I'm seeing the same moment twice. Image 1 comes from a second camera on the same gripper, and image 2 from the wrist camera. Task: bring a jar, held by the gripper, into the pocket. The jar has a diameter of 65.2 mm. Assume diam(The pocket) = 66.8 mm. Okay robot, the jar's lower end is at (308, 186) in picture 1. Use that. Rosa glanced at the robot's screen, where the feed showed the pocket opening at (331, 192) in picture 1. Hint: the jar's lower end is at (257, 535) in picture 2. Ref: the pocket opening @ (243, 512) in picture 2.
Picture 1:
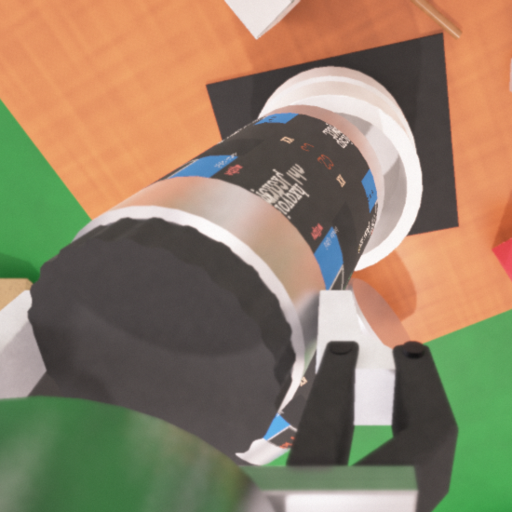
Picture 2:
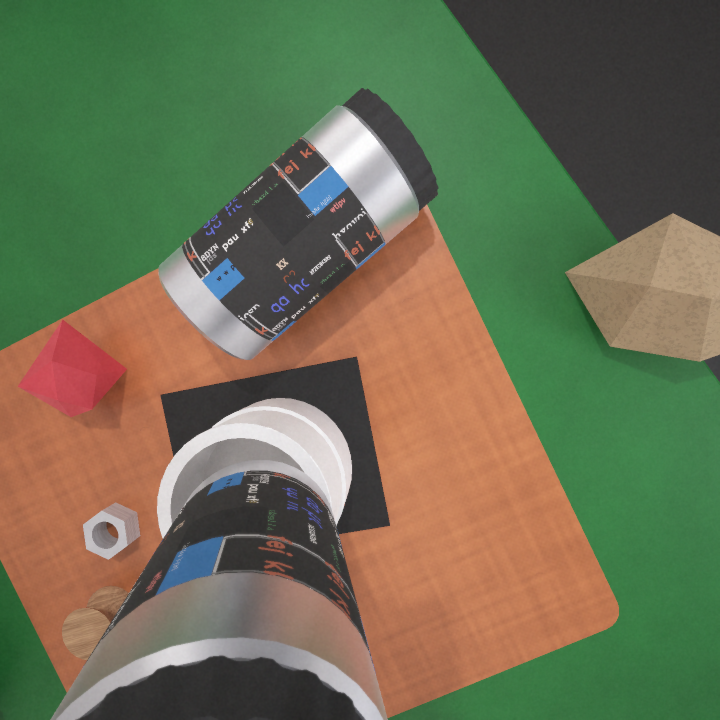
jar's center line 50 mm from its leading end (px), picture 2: (247, 603)
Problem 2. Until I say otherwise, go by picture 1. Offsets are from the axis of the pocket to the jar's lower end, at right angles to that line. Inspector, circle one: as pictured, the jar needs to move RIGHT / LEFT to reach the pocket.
Right
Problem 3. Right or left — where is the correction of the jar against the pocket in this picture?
Right
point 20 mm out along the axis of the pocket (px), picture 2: (226, 531)
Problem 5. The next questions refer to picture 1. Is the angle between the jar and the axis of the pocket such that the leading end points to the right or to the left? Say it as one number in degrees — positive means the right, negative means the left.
14
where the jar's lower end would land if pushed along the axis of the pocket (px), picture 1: (309, 179)
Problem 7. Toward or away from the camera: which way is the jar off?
Toward the camera
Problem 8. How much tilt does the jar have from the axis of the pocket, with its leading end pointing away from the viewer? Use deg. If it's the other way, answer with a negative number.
-2
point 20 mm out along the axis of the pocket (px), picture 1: (330, 208)
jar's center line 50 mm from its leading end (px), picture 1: (267, 232)
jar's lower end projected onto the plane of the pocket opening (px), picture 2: (264, 525)
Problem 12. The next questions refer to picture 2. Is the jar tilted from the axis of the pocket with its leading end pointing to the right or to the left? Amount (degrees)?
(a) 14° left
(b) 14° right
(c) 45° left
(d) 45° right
a
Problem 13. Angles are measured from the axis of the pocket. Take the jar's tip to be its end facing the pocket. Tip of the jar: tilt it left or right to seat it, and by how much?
Right by 14°
